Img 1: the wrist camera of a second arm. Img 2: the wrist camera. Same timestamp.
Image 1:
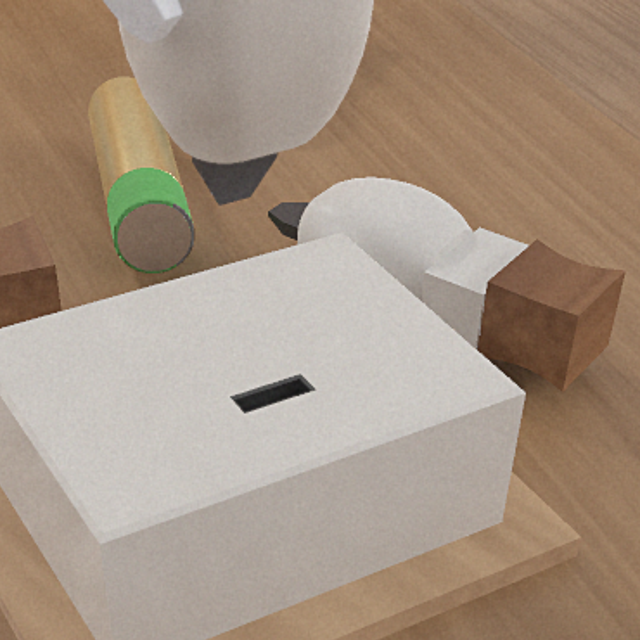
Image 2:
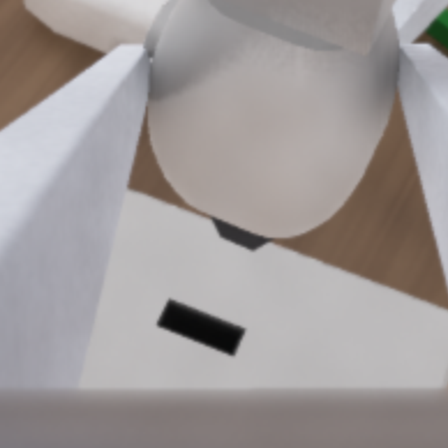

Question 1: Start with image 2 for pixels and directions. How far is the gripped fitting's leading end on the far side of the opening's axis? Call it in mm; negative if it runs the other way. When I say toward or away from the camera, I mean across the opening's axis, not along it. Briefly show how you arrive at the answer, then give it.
Image 2: leading end at (238, 241), opening at (201, 327)
Image 1: leading end at (232, 198), opening at (273, 393)
Let g be the gap along the axis, d the offset away from image 2's camera, and s the offset to the right in image 2
s ≈ 3.7 mm
In image 2 it looks 8.9 mm out along the axis: 0.43 g + 0.9 d - 0.02 s = 8.9
In image 1 it looks 20.8 mm out along the axis: 0.81 g - 0.39 d - 0.45 s = 20.8
Solving: g = 26.5 mm, d = -2.7 mm
Answer: -2.7
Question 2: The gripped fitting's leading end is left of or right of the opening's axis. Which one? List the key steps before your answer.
Leading end at (238, 241), opening at (201, 327)
Gap along the axis ≈ 26.5 mm
Pushed straight in, it lands at (230, 350)
Its miss has a component of 30.9 px right
Scale that way ≈ 8.36 px/mm
Offset = 30.9 / 8.36 = 3.7 mm
Answer: Right
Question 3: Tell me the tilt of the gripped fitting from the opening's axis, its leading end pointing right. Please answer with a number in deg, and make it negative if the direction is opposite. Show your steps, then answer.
Leading end at (238, 241)
30 mm back along its center line: (284, 35)
If it were straight, that would be at (251, 77)
The difference has a component of 31.7 px right
At about 10.95 px/mm, that's 31.7 / 10.95 = 2.9 mm
Its tail end leans asin(2.9 / 30) = 6° that way, so its leading end points left
Answer: -6
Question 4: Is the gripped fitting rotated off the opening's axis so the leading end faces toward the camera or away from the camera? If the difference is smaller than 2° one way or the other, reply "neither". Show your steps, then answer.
Leading end at (238, 241)
30 mm back along its center line: (284, 35)
If it were straight, that would be at (251, 77)
The difference has a component of 47.7 px away from the camera
At about 8.92 px/mm, that's 47.7 / 8.92 = 5.3 mm
Its tail end leans asin(5.3 / 30) = 10° that way, so its leading end points toward the camera
Answer: Toward
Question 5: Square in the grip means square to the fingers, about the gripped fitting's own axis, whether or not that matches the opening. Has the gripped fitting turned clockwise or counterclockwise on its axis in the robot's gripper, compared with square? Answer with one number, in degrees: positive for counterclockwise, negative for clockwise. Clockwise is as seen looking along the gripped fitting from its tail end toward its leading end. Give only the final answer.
-22
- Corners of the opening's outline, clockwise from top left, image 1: (233, 397), (299, 376), (312, 389), (245, 411)
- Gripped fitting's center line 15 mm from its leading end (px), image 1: (239, 73)
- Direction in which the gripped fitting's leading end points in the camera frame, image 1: [-0.09, 0.53, 0.84]
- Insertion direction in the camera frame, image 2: [-0.04, 0.66, 0.75]
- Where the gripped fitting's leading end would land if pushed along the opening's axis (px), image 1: (237, 397)
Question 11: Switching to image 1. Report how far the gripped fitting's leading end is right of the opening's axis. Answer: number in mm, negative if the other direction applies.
-4.5
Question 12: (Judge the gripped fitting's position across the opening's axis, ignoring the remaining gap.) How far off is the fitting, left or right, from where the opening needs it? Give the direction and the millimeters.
4.5 mm left
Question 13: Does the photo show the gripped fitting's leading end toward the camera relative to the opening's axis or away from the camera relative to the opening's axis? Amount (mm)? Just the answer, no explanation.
0.9 mm toward
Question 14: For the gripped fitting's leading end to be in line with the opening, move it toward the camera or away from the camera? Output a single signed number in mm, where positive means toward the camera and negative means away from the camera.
-0.9
